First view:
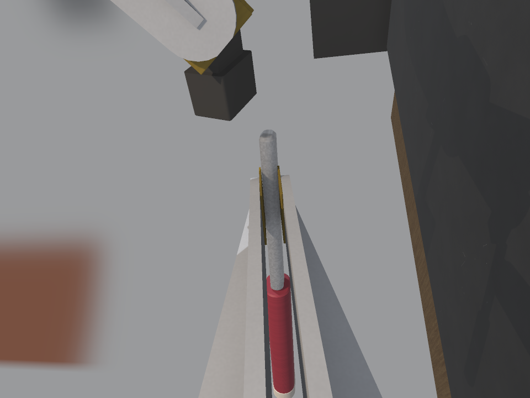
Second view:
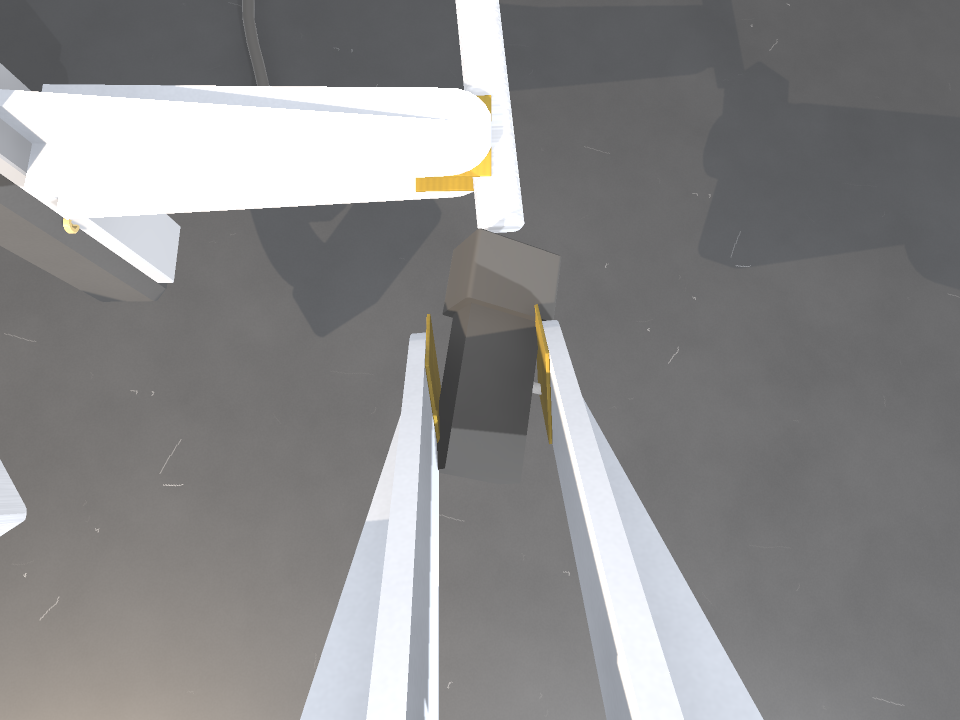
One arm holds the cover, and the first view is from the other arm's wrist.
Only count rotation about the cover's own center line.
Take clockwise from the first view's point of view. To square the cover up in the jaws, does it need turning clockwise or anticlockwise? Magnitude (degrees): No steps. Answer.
27° anticlockwise

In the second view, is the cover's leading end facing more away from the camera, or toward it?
away
